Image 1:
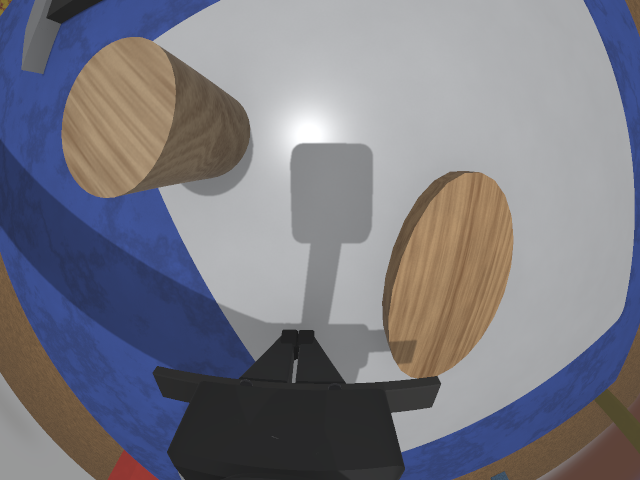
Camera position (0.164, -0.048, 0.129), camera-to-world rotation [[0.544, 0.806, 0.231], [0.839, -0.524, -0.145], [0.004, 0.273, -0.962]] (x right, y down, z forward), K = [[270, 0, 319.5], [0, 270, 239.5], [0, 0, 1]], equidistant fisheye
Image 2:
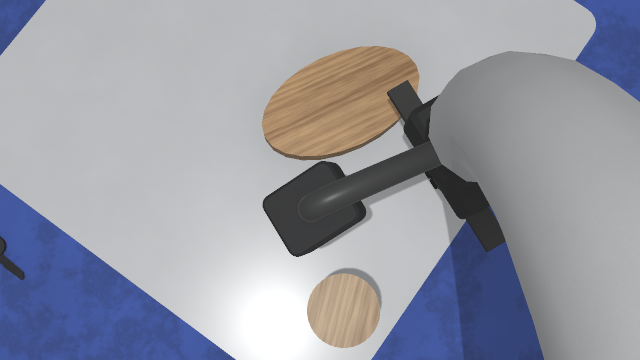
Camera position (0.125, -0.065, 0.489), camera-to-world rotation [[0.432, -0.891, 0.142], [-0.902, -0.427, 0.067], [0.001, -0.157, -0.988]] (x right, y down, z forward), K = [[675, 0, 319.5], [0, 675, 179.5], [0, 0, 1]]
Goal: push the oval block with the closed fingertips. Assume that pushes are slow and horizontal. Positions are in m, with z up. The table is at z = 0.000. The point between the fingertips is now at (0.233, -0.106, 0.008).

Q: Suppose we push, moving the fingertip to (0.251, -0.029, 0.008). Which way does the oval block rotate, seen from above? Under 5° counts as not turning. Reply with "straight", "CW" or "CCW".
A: straight

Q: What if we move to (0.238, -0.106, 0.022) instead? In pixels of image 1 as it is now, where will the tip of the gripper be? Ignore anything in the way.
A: (302, 359)

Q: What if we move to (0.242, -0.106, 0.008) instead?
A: (308, 348)

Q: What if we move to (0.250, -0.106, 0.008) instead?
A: (315, 356)

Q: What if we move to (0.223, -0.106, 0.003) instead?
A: (288, 319)
